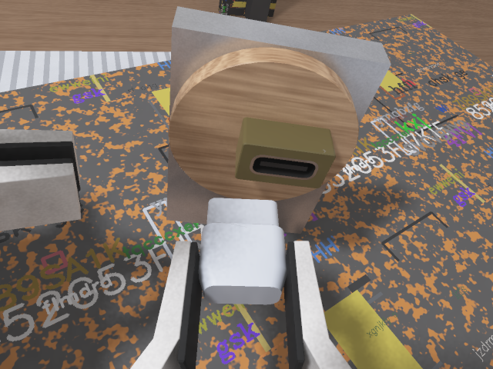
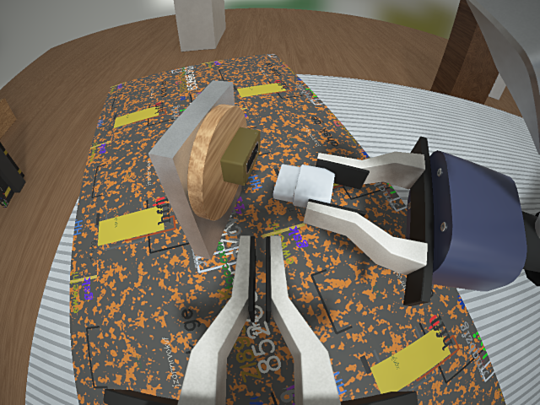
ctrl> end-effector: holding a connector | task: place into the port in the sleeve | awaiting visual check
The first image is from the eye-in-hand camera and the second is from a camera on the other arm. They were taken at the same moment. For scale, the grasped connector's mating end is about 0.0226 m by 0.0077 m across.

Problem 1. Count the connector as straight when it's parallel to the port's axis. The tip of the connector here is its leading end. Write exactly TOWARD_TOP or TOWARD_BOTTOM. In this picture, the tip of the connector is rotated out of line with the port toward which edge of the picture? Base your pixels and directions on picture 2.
TOWARD_BOTTOM

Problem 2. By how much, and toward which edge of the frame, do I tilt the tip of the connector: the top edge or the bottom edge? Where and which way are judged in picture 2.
2° toward the top edge

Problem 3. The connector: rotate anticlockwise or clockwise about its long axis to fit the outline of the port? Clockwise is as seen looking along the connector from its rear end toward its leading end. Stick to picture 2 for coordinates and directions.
clockwise

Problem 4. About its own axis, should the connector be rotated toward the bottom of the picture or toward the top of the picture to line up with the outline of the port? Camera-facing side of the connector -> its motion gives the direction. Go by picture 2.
up

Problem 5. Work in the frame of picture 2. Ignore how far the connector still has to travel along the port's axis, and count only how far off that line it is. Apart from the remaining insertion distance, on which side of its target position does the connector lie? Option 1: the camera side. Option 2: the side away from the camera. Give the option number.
1

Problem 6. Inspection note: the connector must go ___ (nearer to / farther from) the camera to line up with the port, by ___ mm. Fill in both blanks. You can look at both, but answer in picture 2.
Farther from, 11.3 mm

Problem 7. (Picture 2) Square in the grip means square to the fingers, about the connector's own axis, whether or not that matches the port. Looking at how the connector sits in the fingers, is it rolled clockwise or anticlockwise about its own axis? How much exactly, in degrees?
4 degrees clockwise

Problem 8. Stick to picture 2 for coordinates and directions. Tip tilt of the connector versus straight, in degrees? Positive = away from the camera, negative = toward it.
+2°

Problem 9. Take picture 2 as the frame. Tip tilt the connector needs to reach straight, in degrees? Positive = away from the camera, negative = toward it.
-2°
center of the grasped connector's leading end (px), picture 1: (242, 206)
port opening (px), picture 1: (284, 167)
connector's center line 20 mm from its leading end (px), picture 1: (242, 258)
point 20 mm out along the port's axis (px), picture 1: (287, 211)
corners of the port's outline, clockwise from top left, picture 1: (255, 156), (317, 164), (310, 178), (251, 171)
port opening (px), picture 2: (252, 157)
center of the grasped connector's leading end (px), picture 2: (277, 180)
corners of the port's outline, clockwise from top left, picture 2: (257, 141), (258, 150), (246, 174), (246, 165)
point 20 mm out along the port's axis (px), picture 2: (282, 163)
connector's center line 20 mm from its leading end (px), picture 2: (311, 187)
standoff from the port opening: 20.7 mm
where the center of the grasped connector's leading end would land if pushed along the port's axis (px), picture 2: (244, 173)
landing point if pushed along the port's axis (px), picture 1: (243, 161)

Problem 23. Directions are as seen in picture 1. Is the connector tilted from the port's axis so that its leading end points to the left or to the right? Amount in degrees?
1 degree left
